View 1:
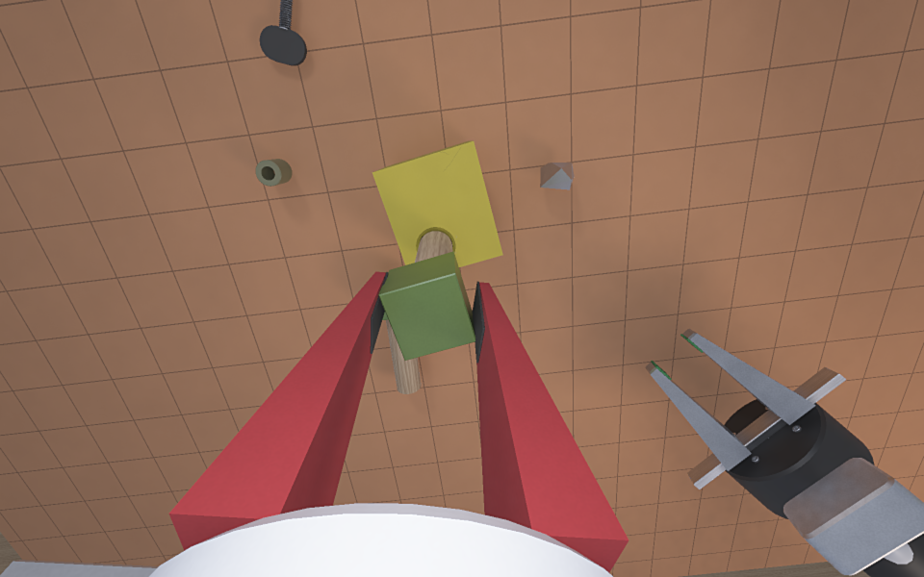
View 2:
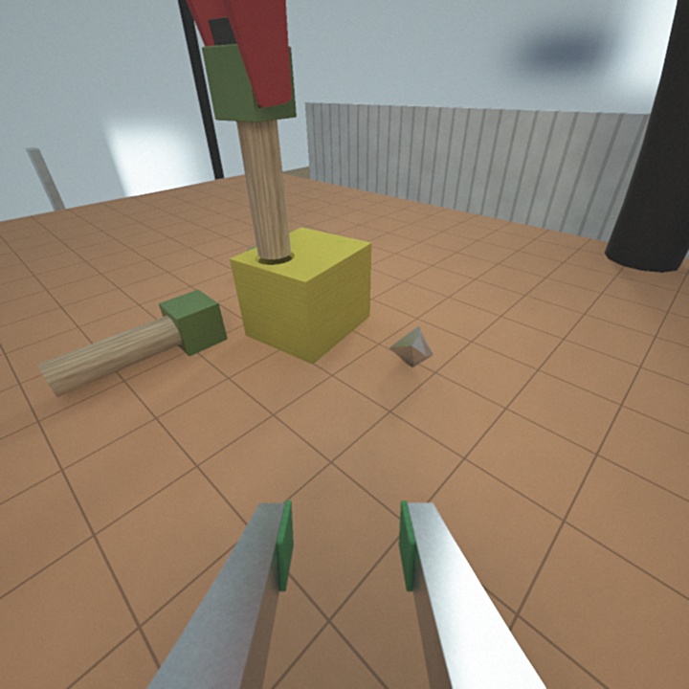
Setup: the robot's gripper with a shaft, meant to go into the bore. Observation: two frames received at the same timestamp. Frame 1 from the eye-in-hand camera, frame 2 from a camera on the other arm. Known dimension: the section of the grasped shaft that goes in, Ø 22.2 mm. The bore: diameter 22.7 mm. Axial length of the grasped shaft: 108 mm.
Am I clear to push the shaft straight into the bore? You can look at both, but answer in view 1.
Yes. It's lined up and straight, so slide it straight in.
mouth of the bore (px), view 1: [435, 246]
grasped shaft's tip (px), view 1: [435, 247]
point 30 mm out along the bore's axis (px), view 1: [434, 259]
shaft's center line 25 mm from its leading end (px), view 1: [434, 258]
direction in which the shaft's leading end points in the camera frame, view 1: [-0.03, -0.36, 0.93]
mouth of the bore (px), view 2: [274, 256]
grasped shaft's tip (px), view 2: [274, 252]
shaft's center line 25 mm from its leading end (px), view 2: [269, 214]
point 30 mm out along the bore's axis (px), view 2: [268, 211]
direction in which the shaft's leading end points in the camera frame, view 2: [0.02, 0.81, 0.59]
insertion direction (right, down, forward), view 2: [0.02, 0.81, 0.58]
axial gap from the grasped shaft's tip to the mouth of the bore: 2.9 mm
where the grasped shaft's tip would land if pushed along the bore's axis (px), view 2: [275, 256]
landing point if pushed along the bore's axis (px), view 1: [435, 246]
